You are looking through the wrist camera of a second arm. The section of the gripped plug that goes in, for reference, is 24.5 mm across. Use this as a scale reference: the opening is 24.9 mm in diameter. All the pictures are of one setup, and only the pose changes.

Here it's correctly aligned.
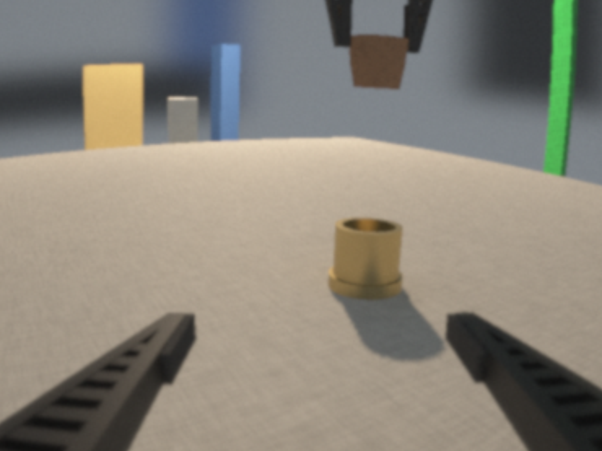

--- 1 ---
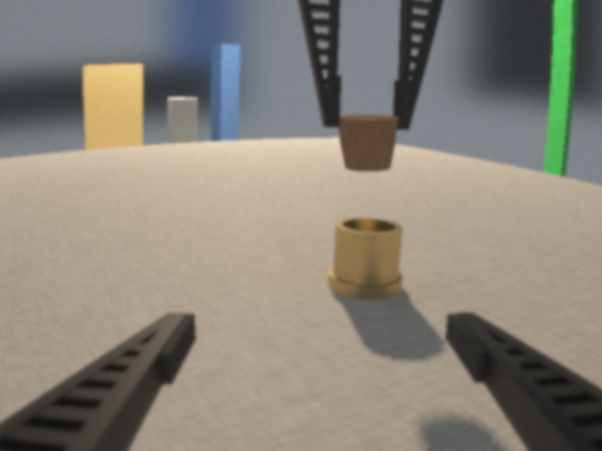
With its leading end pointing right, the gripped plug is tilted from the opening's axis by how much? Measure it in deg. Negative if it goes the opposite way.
3
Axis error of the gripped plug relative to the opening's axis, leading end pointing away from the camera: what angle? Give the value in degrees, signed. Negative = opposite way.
4
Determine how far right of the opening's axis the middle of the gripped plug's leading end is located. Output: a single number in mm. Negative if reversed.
-2.1
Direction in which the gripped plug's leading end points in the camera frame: [0.03, 0.93, 0.36]

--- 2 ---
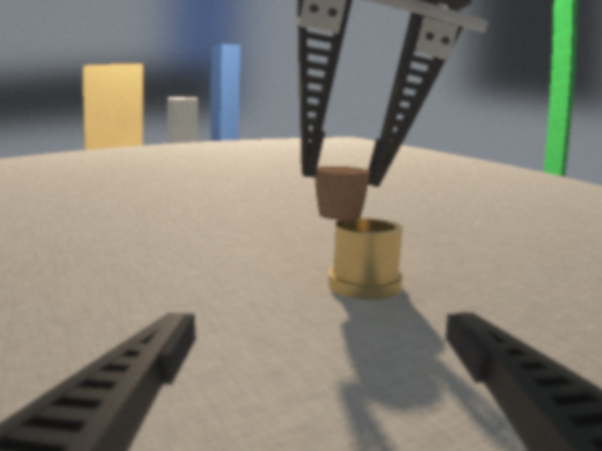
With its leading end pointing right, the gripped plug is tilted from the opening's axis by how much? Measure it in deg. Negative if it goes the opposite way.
0
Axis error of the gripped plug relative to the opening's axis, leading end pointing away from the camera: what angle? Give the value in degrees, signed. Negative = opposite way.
0
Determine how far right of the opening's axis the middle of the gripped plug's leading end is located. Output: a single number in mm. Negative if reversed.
-13.9
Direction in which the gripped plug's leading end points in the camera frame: [-0.03, 0.95, 0.31]

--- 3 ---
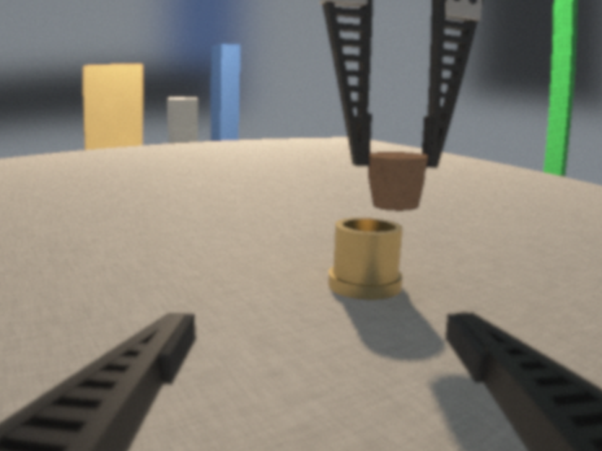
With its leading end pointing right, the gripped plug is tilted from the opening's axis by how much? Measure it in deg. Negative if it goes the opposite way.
3
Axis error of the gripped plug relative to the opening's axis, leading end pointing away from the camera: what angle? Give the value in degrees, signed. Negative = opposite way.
1
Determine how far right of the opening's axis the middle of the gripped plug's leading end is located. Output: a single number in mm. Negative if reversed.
11.3
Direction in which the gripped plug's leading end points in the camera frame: [0.02, 0.95, 0.32]
